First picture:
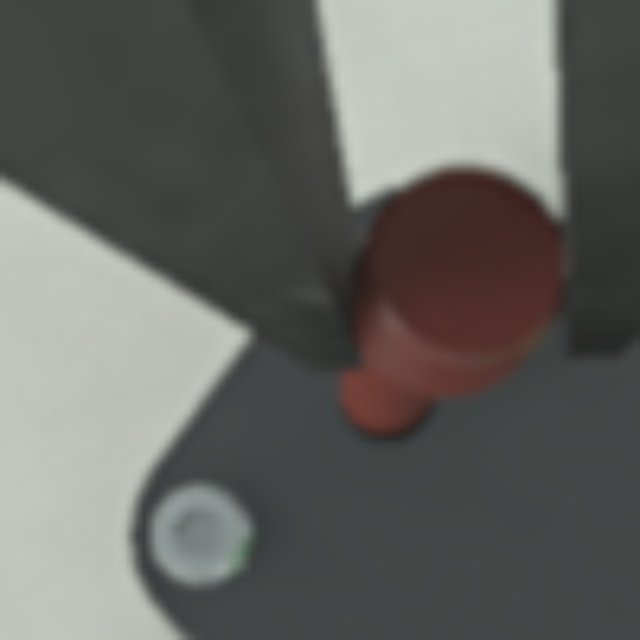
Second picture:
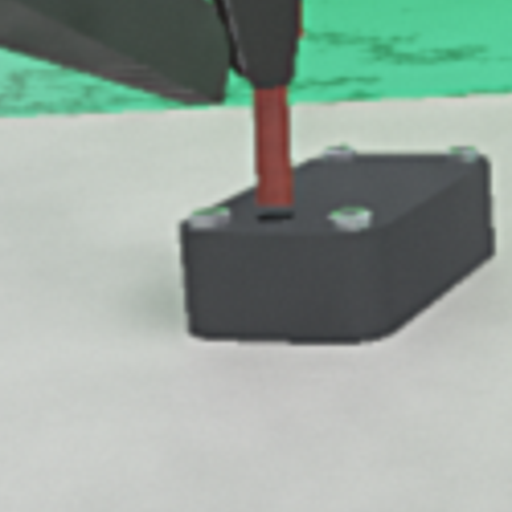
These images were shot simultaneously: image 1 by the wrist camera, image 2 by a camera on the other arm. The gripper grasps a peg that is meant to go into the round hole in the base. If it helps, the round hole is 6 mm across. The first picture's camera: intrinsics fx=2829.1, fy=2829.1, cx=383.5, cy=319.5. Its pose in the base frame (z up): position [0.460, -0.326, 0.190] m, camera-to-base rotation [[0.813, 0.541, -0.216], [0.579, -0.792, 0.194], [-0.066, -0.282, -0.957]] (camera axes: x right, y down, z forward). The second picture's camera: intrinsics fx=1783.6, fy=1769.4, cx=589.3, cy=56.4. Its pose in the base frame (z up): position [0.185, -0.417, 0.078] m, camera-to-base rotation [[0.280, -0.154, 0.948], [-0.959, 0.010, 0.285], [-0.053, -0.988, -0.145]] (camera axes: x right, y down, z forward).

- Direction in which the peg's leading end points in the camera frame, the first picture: [-0.13, 0.21, 0.97]
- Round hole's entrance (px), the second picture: (275, 217)
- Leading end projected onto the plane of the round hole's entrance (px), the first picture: (387, 396)
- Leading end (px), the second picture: (274, 204)
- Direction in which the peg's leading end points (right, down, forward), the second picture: [0.05, 1.00, -0.06]
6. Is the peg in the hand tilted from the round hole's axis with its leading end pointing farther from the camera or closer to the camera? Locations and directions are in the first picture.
Farther
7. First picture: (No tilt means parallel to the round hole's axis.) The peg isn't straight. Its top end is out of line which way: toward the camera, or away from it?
toward
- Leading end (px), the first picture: (385, 389)
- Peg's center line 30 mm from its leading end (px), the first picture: (457, 281)
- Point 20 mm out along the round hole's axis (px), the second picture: (265, 88)
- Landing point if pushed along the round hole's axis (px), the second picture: (275, 217)
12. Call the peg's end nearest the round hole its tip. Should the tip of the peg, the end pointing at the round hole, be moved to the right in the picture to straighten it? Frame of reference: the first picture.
Yes
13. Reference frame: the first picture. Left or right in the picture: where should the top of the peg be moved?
Left
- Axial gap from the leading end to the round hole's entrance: 2 mm
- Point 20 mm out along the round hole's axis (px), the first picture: (365, 306)
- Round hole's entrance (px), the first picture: (388, 396)
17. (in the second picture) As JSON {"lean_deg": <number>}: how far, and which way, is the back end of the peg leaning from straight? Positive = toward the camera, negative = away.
{"lean_deg": -11}
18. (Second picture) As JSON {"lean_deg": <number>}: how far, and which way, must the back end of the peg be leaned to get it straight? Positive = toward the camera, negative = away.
{"lean_deg": 11}
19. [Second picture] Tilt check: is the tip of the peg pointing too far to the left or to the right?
left
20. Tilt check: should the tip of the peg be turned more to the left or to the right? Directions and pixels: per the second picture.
right
